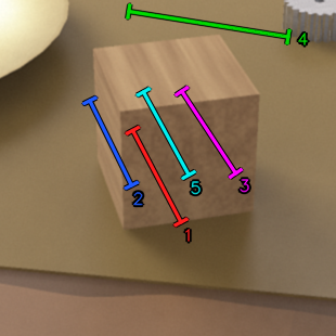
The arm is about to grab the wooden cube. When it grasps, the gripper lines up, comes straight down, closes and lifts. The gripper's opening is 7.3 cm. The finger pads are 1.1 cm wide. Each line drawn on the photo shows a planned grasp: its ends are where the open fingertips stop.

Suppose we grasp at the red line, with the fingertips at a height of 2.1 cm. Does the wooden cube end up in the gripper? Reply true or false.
false
